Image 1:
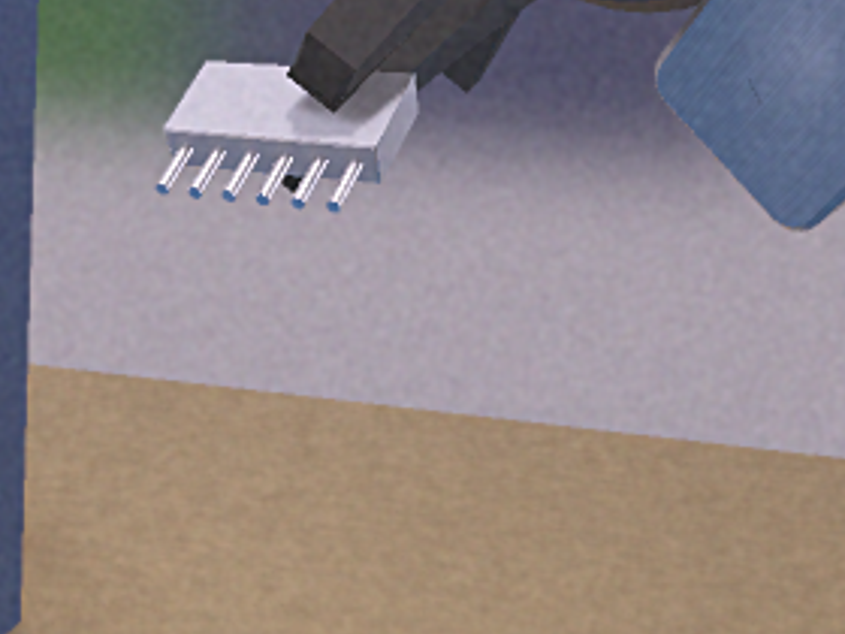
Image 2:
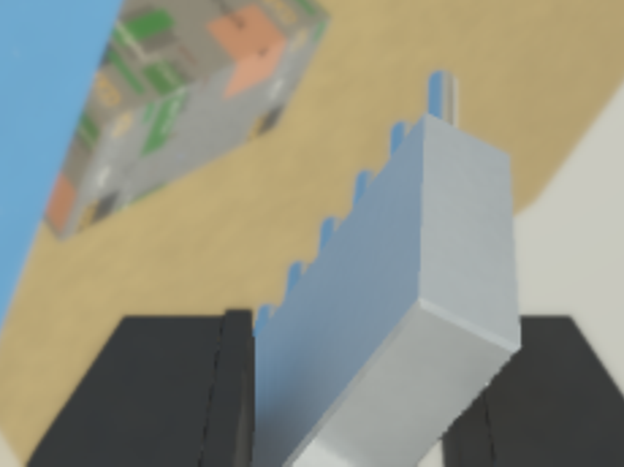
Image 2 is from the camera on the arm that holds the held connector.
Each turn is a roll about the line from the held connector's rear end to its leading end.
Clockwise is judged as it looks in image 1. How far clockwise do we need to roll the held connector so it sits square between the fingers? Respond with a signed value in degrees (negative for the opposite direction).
29
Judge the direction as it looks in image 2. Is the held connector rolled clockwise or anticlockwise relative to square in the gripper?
clockwise
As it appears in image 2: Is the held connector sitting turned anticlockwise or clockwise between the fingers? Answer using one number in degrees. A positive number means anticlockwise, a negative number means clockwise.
-29
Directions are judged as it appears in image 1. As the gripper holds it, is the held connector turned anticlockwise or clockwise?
anticlockwise
